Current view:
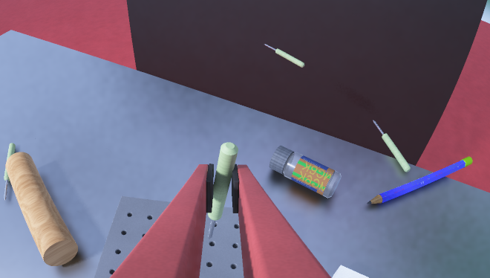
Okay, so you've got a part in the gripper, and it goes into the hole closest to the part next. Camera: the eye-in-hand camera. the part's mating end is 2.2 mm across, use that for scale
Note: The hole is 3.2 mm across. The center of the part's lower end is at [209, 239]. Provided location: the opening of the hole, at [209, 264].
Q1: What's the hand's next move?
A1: Tilt the part's tail end 7.5° to the left, pivoting on its tip. Move the part 0.0007 m to the left and 0.0044 m toward the viewer. Then slide it straight in.
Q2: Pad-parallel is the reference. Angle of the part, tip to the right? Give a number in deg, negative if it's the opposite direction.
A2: -7.5
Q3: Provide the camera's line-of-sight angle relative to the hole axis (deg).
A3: 24.3°
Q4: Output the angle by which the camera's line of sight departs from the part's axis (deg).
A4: 28.9°
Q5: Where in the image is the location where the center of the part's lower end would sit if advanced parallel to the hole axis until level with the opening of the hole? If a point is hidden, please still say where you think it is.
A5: [210, 257]
